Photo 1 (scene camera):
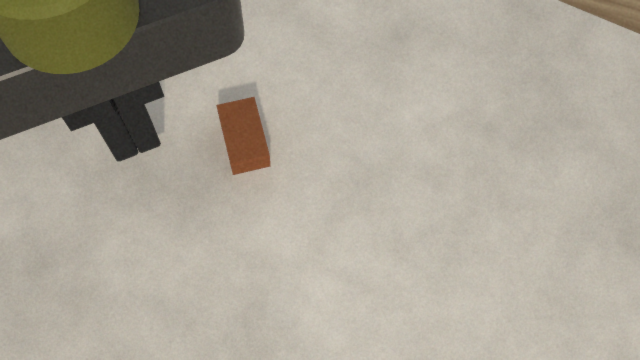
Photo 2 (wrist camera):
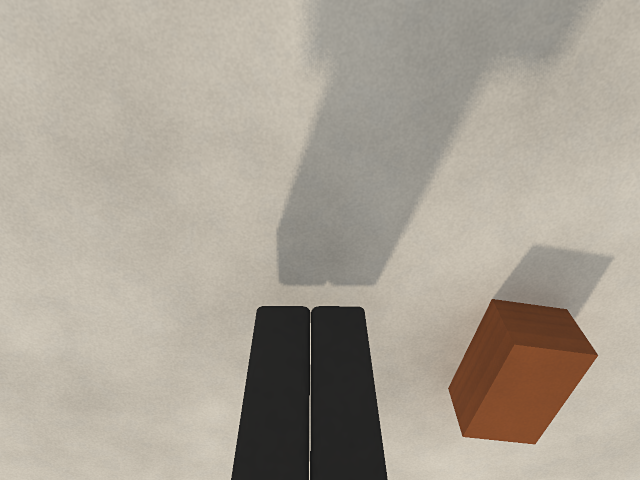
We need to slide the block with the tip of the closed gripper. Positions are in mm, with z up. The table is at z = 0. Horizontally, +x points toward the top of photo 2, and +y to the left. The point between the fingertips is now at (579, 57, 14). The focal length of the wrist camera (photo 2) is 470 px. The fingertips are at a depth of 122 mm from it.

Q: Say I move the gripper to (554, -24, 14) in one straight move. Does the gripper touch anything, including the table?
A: Yes

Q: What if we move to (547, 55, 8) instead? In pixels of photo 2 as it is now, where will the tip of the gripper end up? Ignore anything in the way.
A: (318, 397)

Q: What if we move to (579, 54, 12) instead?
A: (322, 329)

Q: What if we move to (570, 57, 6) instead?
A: (312, 339)

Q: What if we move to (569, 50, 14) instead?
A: (337, 362)
